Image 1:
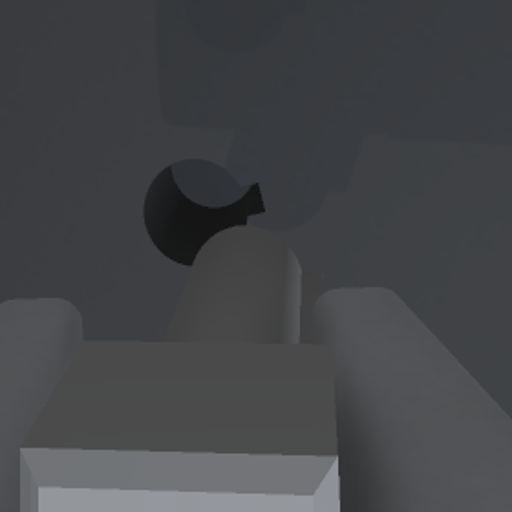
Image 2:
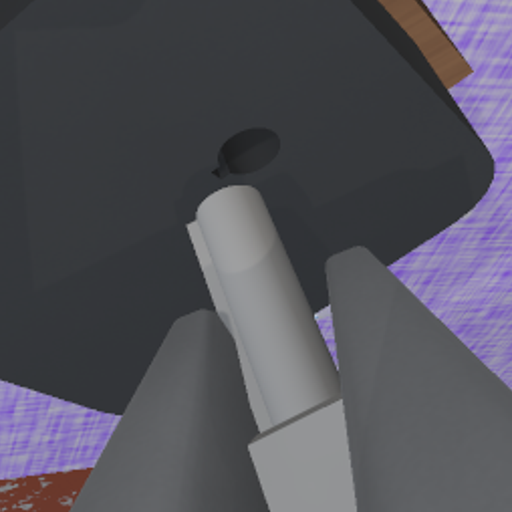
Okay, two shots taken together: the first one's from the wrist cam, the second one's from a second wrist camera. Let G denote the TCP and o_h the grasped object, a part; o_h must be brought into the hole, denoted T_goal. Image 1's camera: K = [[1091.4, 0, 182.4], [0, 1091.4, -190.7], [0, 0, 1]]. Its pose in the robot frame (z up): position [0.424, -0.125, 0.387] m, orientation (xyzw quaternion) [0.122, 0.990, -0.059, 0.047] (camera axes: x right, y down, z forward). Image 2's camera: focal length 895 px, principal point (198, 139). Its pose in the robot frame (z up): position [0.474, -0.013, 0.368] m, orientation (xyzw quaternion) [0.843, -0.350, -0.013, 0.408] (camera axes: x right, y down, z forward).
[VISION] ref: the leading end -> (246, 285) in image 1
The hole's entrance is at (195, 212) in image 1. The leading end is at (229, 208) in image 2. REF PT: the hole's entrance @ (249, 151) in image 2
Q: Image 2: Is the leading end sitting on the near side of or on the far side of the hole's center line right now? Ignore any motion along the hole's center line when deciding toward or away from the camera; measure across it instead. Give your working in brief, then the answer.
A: Image 2: leading end at (229, 208), hole at (249, 151)
Image 1: leading end at (246, 285), hole at (195, 212)
Let g be the gap along the axis, d the offset away from image 2's camera, and s the offset to the right in image 2
s ≈ -5.4 mm
In image 2 it looks 5.8 mm out along the axis: 0.77 g + 0.64 d + 0.02 s = 5.8
In image 1 it looks 3.5 mm out along the axis: 0.26 g - 0.94 d + 0.2 s = 3.5
Solving: g = 9.5 mm, d = -2.2 mm
=> Near side
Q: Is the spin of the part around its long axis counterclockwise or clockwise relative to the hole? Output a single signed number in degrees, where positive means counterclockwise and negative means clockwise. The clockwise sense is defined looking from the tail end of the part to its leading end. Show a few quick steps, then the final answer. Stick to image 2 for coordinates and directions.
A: Across its leading end, its midline runs from (194, 226) to (264, 189)
Matched to the hole, that would run from (199, 230) to (260, 185)
So it's rolled about 12° clockwise
=> -12
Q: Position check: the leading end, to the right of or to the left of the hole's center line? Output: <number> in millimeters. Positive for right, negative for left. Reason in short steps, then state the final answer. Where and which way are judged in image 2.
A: Leading end at (229, 208), hole at (249, 151)
Gap along the axis ≈ 9.6 mm
Pushed straight in, it lands at (209, 156)
Its miss has a component of 38.7 px left
Scale that way ≈ 7.16 px/mm
Offset = 38.7 / 7.16 = 5.4 mm
=> -5.4
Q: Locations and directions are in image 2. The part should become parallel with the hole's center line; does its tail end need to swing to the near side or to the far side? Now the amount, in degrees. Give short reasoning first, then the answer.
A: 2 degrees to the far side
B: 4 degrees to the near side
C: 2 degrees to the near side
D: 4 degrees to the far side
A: Leading end at (229, 208)
30 mm back along its center line: (312, 415)
If it were straight, that would be at (308, 413)
The difference has a component of 3.1 px to the far side
At about 3.82 px/mm, that's 3.1 / 3.82 = 0.8 mm
Its tail end leans asin(0.8 / 30) = 2° that way, so its leading end points to the near side
=> C
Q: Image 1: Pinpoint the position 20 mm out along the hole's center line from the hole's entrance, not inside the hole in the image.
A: (168, 286)
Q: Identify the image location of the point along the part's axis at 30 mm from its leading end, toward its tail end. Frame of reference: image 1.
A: (213, 454)
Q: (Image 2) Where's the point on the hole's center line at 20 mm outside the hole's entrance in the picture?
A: (297, 264)
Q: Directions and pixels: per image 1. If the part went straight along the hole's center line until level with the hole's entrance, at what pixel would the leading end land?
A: (252, 249)
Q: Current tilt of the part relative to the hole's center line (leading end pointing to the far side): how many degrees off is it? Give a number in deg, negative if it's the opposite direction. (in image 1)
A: 1
